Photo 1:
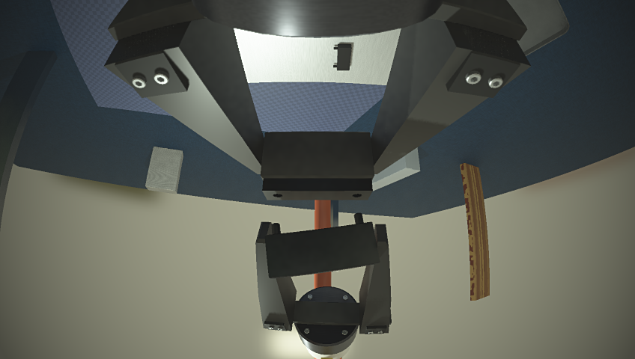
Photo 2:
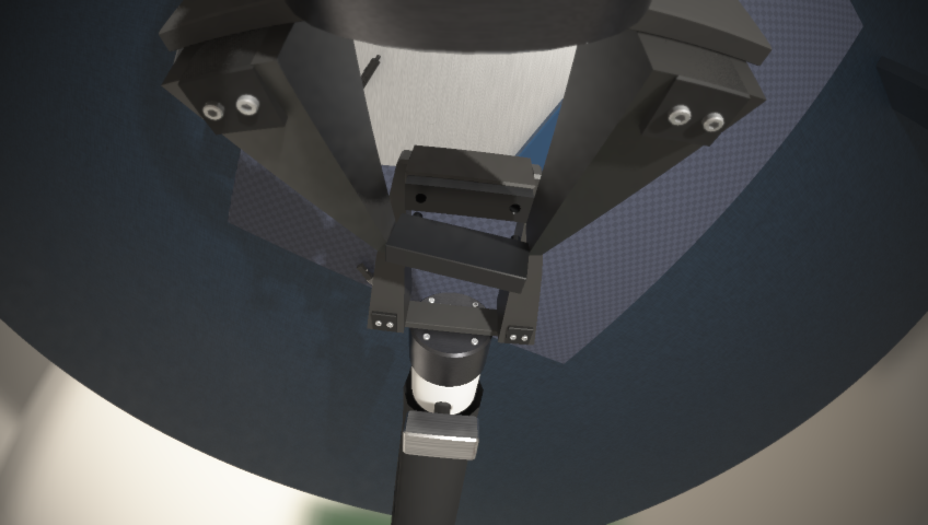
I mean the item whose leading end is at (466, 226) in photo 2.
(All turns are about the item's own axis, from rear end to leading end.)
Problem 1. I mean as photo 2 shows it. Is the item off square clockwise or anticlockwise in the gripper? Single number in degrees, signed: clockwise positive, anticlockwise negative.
7
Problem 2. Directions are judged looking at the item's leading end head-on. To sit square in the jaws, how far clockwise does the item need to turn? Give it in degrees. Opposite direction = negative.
7
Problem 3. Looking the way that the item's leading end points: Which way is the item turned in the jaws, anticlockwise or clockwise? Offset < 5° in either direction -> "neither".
clockwise
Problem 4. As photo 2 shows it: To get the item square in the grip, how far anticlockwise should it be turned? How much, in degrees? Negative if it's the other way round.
7
